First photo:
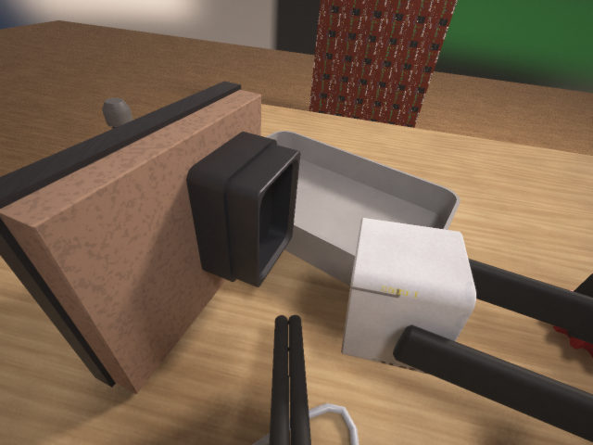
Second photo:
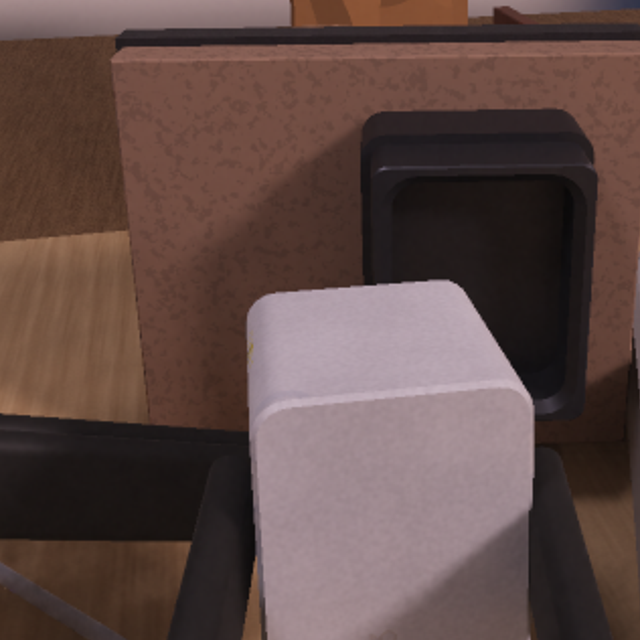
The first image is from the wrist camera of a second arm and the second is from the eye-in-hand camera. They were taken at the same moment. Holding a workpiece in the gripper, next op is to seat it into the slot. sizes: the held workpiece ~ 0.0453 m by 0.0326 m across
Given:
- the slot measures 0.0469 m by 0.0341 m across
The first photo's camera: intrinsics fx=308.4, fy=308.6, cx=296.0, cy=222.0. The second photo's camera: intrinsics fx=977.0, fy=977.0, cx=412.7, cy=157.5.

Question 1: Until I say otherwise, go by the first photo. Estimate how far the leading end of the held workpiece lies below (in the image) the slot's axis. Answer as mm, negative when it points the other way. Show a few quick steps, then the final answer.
Leading end at [350, 286], slot at [279, 220]
Gap along the axis ≈ 40.3 mm
Pushed straight in, it lands at [255, 251]
Its miss has a component of 36.3 px down in the image
Scale that way ≈ 2.31 px/mm
Offset = 36.3 / 2.31 = 15.7 mm
Answer: 15.7

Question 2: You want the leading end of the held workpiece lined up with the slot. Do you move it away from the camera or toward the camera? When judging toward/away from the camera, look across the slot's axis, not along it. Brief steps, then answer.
The first photo: leading end at [350, 286], slot at [279, 220]
The second photo: leading end at [362, 427], slot at [482, 301]
Let g be the gap along the axis, d the offset away from the first photo's camera, and s the offset downward in the first photo
s ≈ 15.7 mm
In the first photo it looks 33.4 mm out along the axis: 0.95 g + 0.3 d - 0.02 s = 33.4
In the second photo it looks 14.5 mm out along the axis: 0.47 g + 0.75 d + 0.47 s = 14.5
Solving: g = 40.5 mm, d = -15.9 mm
Answer: away

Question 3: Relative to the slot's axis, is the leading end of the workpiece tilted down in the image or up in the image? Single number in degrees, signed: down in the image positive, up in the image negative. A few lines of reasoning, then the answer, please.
Leading end at [350, 286]
30 mm back along its center line: [435, 302]
If it were straight, that would be at [433, 317]
The difference has a component of 14.4 px up in the image
At about 2.85 px/mm, that's 14.4 / 2.85 = 5.1 mm
Its back end leans asin(5.1 / 30) = 10° that way, so its leading end points down in the image
Answer: 10

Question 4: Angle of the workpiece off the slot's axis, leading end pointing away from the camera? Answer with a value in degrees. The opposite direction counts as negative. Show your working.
If it were straight, the workpiece would be seen about 89° from end-on
It's seen about 90° from end-on
Its back end leans 90 - 89 = 1° away from the camera, so its leading end points toward the camera
Answer: -1
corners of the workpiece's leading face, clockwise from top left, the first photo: [361, 215], [350, 292], [340, 355], [351, 277]
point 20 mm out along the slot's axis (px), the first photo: [319, 234]
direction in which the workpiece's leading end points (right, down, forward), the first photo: [-0.97, -0.15, 0.21]
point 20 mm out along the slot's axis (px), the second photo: [494, 355]
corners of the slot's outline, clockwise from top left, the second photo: [391, 187], [577, 183], [566, 405], [394, 409]
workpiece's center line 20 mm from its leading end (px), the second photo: [381, 502]
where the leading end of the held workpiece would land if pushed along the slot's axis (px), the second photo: [365, 302]

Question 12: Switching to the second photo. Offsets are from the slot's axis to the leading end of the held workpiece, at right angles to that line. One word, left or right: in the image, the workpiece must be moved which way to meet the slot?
right

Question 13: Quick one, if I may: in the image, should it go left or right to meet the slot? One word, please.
right
